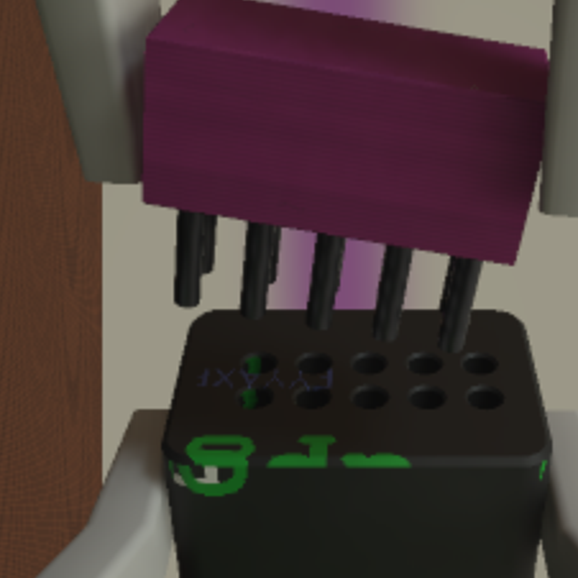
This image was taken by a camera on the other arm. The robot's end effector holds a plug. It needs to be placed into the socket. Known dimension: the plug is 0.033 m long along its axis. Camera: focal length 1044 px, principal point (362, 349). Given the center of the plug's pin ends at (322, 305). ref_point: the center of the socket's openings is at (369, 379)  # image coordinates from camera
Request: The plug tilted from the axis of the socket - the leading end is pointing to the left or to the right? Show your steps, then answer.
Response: Leading end at (322, 305)
30 mm back along its center line: (355, 70)
If it were straight, that would be at (317, 68)
The difference has a component of 37.6 px to the right
At about 9.38 px/mm, that's 37.6 / 9.38 = 4.0 mm
Its rear end leans asin(4.0 / 30) = 8° that way, so its leading end points to the left
Final answer: left
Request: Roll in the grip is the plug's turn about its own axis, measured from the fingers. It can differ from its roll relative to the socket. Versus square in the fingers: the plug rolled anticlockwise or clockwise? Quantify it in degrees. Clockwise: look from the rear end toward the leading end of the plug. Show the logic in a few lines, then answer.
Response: Across its leading end, its midline runs from (182, 281) to (462, 329)
Square in the fingers, that would run from (187, 272) to (460, 339)
So it's rolled about 8° anticlockwise
Final answer: anticlockwise, 8 degrees
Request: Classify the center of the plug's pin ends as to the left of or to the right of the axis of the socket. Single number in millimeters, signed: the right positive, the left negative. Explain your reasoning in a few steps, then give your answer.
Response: Leading end at (322, 305), socket at (369, 379)
Gap along the axis ≈ 19.3 mm
Pushed straight in, it lands at (324, 427)
Its miss has a component of 44.6 px to the left
Scale that way ≈ 7.25 px/mm
Offset = 44.6 / 7.25 = 6.2 mm
Final answer: -6.2
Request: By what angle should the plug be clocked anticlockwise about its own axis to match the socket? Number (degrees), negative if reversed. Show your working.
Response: Across its leading end, its midline runs from (182, 281) to (462, 329)
Matched to the socket, that would run from (179, 289) to (462, 321)
So it's rolled about 5° clockwise
Final answer: 5
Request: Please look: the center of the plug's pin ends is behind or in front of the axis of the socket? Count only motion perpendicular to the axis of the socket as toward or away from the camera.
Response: in front
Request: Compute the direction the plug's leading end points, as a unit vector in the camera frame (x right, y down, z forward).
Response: [-0.14, 0.81, 0.57]
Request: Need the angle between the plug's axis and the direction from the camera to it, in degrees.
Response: 57 degrees
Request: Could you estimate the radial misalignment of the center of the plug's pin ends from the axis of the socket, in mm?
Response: 12.2 mm
